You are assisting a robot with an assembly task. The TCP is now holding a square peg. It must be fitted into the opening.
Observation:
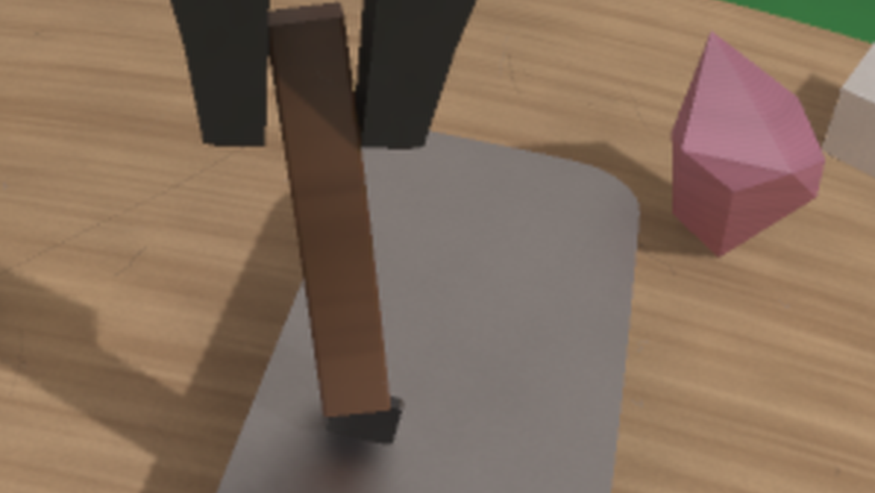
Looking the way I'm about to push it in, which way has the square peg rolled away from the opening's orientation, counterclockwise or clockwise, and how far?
Counterclockwise, 16°.

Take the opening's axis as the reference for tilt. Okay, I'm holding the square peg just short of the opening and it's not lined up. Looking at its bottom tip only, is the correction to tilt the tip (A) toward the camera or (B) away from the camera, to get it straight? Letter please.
B

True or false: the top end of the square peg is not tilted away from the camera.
False

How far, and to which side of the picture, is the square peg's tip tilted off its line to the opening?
11° to the right

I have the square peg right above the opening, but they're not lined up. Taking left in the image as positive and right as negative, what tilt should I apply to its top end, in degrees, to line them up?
-11°

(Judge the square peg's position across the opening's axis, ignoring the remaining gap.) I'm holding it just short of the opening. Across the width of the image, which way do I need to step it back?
To the right.

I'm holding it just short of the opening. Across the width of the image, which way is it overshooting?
To the left.

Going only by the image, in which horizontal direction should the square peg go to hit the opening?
Rightward
